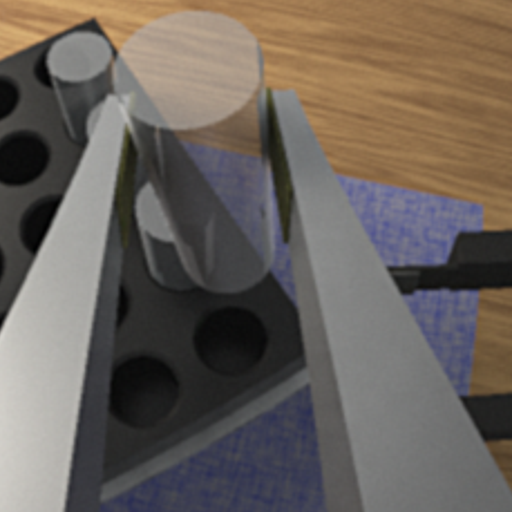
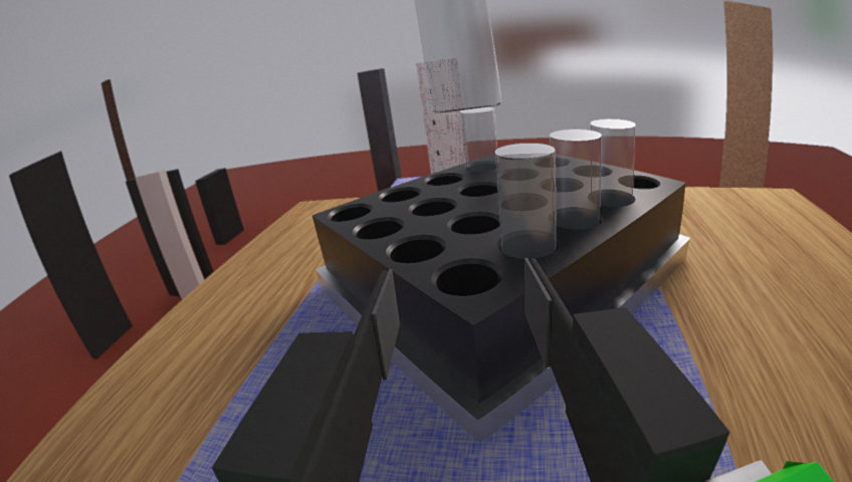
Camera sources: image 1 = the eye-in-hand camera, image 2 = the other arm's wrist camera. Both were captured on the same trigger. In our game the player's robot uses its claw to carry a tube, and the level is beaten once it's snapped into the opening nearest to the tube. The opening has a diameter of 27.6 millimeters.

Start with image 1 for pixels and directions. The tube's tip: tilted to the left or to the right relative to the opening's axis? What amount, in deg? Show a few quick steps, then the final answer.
Tip at [228, 250]
50 mm back along its center line: [209, 165]
If it were straight, that would be at [232, 162]
The difference has a component of 23.4 px to the left
At about 4.49 px/mm, that's 23.4 / 4.49 = 5.2 mm
Its top leans asin(5.2 / 50) = 6° that way, so its tip points to the right
=> Right, 6°
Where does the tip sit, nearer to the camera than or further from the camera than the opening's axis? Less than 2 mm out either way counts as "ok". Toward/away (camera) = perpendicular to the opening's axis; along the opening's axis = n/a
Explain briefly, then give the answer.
Image 1: tip at [228, 250], opening at [232, 337]
Image 2: tip at [467, 108], opening at [467, 275]
Let g be the gap along the axis, d the offset away from image 1's camera, and s the offset to the right in image 1
s ≈ -3.9 mm
In image 1 it looks 25.2 mm out along the axis: 0.26 g + 0.96 d + 0.03 s = 25.2
In image 2 it looks 62.5 mm out along the axis: 0.85 g + 0.01 d - 0.52 s = 62.5
Solving: g = 71.1 mm, d = 7.1 mm
=> Further
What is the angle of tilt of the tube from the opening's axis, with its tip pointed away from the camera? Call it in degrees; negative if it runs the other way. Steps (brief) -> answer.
If it were straight, the tube would be seen about 23° from end-on
It's seen about 23° from end-on
Its top leans 23 - 23 = 0°
=> 0
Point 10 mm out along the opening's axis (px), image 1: [233, 330]
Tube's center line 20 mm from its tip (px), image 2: [459, 57]
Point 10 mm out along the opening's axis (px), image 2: [465, 255]
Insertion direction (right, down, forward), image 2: [0.13, 0.89, 0.43]
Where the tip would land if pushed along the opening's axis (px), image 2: [482, 269]
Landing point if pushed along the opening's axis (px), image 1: [224, 319]
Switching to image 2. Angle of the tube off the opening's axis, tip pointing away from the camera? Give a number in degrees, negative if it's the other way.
-6
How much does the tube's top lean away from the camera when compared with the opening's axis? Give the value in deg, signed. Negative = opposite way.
6
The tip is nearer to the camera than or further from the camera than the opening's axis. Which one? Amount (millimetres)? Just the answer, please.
Further, 4.2 mm
